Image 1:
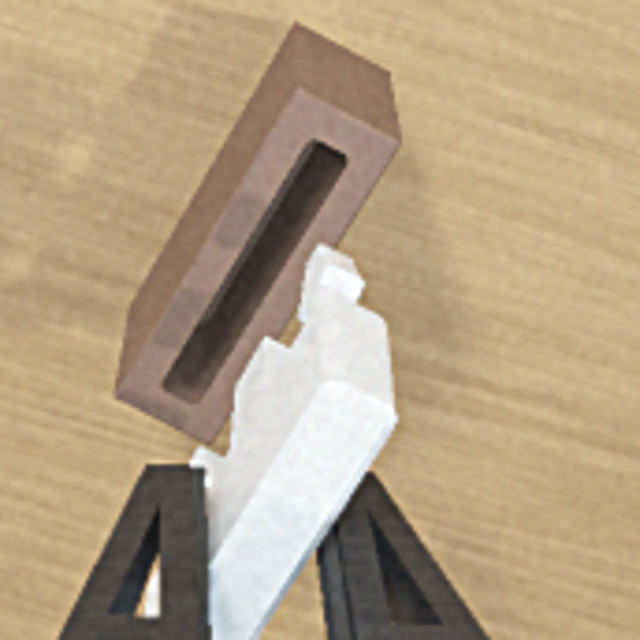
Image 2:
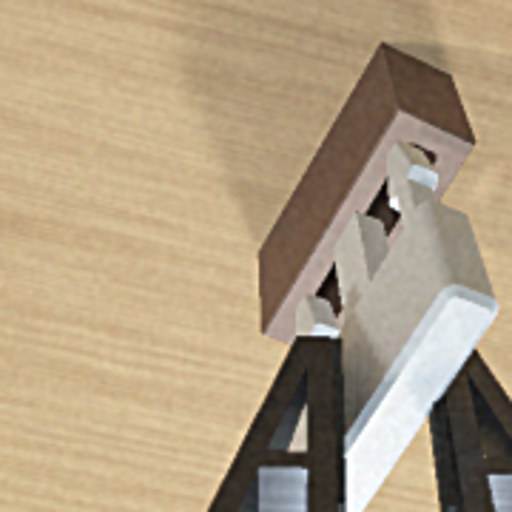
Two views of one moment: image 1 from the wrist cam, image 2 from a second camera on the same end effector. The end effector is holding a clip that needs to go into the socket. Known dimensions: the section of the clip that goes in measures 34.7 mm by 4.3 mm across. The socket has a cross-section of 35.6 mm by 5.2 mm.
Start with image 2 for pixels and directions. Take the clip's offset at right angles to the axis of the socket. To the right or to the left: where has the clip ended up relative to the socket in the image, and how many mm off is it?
To the left, 0.9 mm
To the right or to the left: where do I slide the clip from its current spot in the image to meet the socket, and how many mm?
To the right, 0.9 mm
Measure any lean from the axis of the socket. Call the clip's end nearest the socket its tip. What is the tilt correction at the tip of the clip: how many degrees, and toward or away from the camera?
2.2° away from the camera
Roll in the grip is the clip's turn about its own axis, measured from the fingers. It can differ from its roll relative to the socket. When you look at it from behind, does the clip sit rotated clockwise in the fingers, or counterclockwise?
clockwise
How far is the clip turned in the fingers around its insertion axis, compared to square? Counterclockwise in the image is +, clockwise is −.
-25.0°
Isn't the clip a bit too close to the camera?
Yes
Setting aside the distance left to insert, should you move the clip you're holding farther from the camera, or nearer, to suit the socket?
Farther
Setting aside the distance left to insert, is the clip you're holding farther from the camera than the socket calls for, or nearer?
Nearer
